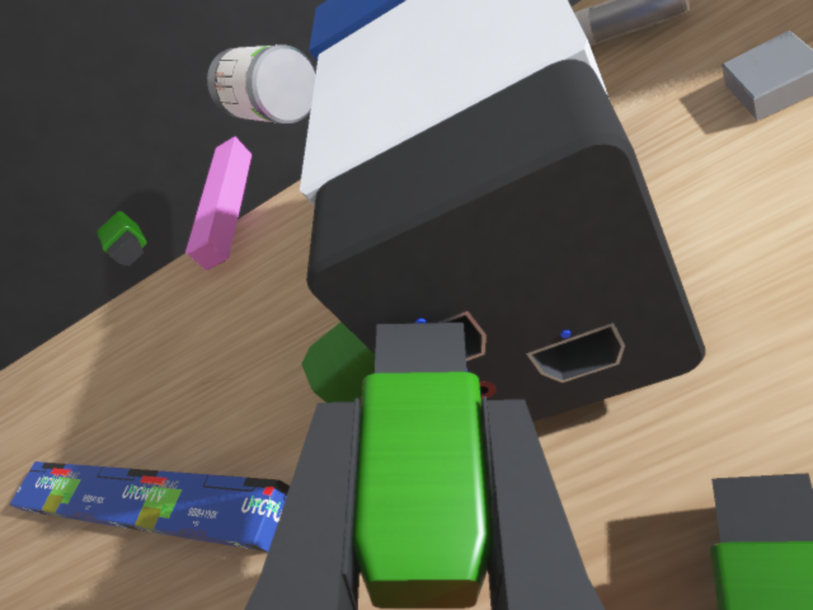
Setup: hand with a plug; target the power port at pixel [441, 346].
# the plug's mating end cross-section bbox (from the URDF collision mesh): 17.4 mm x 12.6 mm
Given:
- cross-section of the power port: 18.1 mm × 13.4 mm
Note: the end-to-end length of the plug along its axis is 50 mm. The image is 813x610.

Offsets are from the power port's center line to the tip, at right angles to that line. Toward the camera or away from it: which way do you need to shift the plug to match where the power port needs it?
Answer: Away
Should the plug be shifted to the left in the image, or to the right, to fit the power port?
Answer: It should be shifted to the right.
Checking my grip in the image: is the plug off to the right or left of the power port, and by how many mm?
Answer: Left, 4.5 mm
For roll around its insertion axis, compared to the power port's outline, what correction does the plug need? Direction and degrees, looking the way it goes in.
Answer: Counterclockwise 28°
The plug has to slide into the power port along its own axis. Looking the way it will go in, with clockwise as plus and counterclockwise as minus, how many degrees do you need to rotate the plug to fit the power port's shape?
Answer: -28°
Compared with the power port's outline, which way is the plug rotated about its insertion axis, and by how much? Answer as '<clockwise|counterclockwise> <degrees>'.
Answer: clockwise 28
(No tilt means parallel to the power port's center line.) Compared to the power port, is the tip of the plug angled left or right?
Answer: Right.
